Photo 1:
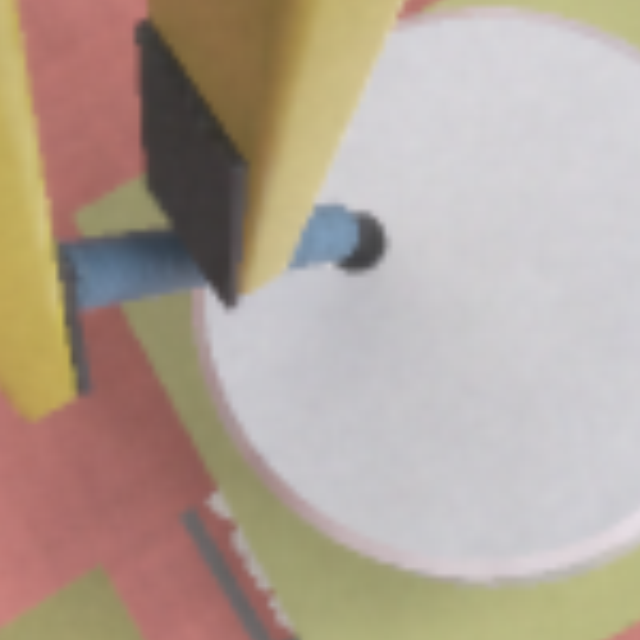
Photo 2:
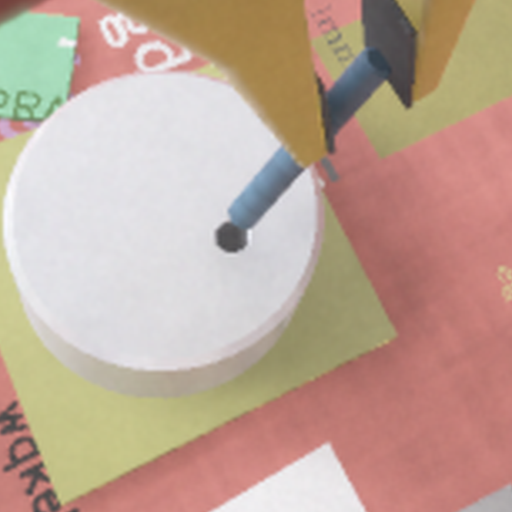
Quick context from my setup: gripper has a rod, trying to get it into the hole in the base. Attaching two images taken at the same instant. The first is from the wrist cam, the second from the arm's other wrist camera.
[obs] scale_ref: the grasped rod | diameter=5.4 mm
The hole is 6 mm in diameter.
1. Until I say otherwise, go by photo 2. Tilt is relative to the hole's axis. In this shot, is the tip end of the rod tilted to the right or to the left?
It's tilted to the left.
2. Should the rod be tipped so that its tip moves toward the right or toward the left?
Its tip should move toward the right.
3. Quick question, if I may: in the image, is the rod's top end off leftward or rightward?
It is off 18° rightward.
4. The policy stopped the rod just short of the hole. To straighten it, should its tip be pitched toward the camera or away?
Its tip should be pitched away from the camera.
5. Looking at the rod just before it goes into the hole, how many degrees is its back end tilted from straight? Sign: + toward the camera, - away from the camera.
-19°
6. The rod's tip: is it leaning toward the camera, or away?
toward
